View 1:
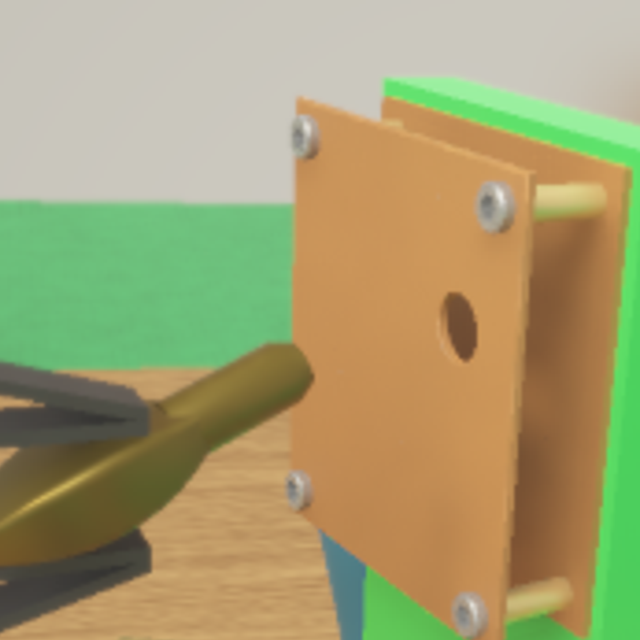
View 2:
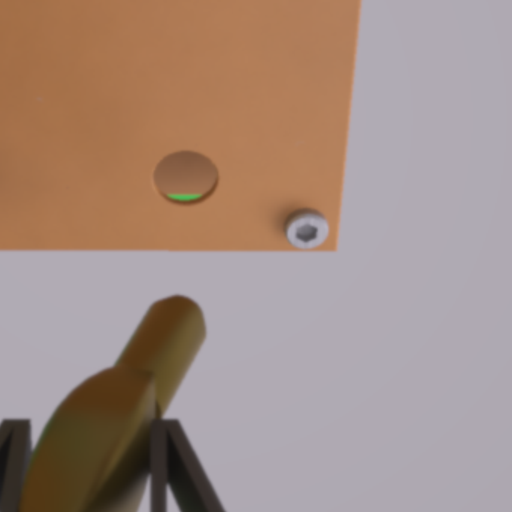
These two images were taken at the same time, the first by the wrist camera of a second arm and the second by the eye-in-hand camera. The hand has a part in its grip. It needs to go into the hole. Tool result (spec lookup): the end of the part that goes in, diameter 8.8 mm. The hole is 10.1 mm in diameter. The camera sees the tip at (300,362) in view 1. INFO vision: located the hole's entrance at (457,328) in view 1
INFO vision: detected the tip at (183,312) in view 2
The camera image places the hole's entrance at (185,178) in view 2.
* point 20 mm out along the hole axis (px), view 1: (331,343)
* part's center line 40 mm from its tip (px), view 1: (17,519)
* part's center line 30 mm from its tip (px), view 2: (93,468)
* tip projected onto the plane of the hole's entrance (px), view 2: (180,200)
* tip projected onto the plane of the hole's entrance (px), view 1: (473,341)

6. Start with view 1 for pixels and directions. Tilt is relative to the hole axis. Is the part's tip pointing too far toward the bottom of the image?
No

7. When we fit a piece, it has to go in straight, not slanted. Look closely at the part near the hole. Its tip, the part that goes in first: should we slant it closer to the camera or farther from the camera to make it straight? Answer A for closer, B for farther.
B

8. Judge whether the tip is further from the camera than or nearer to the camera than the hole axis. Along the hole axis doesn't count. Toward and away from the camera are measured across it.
nearer

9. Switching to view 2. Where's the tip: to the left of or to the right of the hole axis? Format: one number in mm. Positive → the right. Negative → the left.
-0.9
